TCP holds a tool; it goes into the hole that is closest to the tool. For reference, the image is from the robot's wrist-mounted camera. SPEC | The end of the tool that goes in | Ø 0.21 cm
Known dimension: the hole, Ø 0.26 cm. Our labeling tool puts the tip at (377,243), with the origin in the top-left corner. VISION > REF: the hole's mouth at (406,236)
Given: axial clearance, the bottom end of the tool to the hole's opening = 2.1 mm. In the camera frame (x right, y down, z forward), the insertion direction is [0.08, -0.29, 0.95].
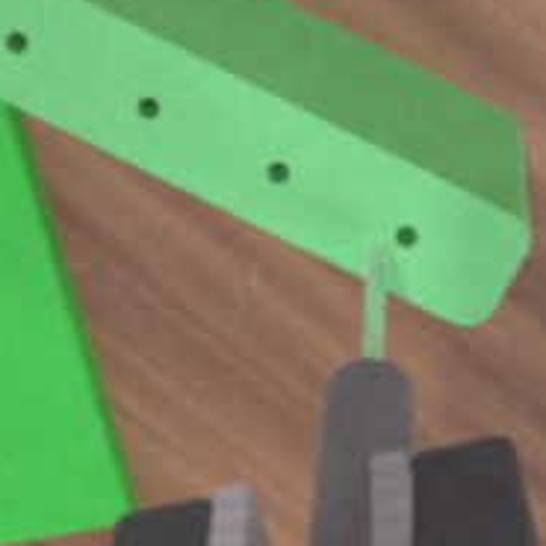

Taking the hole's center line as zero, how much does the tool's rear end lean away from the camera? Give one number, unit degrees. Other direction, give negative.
-1
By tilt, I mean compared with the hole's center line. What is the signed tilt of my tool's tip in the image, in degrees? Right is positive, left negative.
-3°
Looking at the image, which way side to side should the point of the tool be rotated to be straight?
Right
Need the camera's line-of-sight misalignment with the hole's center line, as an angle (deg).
21
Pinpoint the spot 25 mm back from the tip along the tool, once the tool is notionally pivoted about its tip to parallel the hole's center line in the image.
(361,334)
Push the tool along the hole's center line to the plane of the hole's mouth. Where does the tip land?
(378,237)
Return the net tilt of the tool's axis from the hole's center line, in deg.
3
